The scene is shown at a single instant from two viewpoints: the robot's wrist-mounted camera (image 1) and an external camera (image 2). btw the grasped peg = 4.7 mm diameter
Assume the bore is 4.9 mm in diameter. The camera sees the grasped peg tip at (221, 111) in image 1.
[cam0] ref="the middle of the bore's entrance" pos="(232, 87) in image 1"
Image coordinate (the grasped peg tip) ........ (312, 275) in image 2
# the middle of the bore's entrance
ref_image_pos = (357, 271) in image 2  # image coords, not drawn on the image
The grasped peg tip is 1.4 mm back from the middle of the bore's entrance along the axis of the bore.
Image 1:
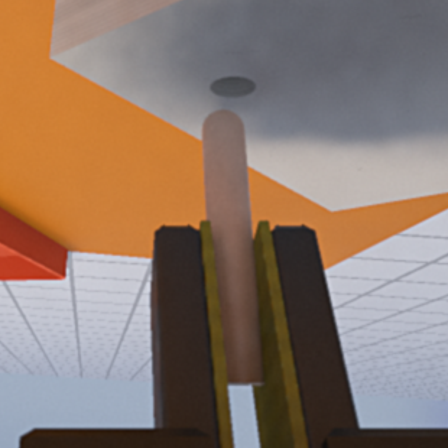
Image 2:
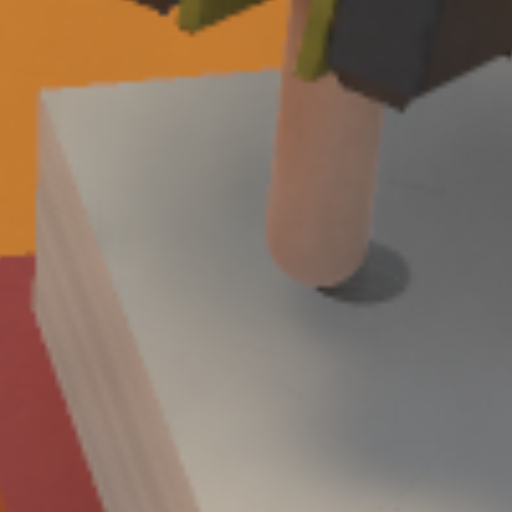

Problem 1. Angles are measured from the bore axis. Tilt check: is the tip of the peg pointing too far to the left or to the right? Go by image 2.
left

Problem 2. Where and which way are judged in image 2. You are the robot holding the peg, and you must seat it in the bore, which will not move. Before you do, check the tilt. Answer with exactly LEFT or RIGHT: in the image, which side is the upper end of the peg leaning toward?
RIGHT

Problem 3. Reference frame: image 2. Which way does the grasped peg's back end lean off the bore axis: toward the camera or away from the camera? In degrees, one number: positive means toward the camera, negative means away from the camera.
1.5

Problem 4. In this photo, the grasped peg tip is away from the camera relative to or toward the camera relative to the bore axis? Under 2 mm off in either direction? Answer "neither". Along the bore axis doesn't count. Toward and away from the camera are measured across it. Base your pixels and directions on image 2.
toward

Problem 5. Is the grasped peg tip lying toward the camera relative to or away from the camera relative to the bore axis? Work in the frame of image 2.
toward

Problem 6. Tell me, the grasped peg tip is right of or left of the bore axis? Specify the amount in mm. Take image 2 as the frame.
left, 2.0 mm
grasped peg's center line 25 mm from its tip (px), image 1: (236, 346)
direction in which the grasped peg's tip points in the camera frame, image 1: [0.00, -0.92, 0.38]
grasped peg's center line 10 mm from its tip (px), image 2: (333, 92)
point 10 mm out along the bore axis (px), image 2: (366, 86)
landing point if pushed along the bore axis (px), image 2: (311, 301)
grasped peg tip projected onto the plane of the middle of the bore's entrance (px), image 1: (221, 100)

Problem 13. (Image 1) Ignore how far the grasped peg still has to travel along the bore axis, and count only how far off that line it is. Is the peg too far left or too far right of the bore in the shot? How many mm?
Left, 1.2 mm

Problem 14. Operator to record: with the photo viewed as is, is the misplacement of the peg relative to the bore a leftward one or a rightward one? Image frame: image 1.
Leftward

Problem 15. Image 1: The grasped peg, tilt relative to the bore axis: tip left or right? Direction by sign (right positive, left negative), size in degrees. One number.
-3.2
